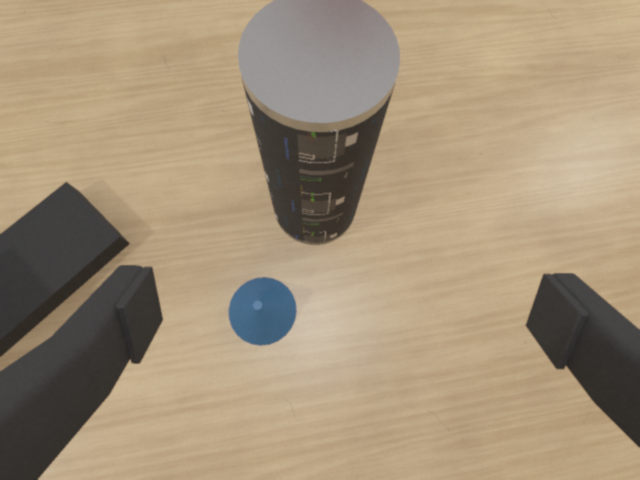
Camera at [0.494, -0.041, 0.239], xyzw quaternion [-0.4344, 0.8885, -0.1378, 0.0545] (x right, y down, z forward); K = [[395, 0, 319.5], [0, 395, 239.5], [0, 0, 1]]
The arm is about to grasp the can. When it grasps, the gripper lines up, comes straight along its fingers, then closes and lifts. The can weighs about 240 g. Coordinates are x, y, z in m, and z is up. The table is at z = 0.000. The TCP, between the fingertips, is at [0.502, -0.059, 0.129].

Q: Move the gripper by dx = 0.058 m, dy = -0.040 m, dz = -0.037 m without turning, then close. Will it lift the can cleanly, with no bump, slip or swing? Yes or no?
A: Yes

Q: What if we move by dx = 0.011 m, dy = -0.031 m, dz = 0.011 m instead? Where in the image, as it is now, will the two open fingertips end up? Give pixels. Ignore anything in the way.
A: [220, 186] and [600, 194]

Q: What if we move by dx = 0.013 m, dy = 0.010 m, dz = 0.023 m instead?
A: [51, 260] and [516, 268]

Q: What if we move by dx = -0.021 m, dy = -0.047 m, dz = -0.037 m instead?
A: [330, 276] and [603, 281]

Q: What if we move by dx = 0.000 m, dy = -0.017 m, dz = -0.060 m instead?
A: [244, 291] and [485, 295]

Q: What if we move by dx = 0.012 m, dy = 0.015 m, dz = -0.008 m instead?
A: [101, 297] and [454, 302]

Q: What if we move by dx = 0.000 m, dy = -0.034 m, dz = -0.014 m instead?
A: [265, 236] and [581, 242]

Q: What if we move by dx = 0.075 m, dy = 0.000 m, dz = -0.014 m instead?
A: [60, 132] and [358, 139]

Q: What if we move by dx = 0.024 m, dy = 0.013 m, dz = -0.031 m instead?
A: [125, 276] and [415, 281]
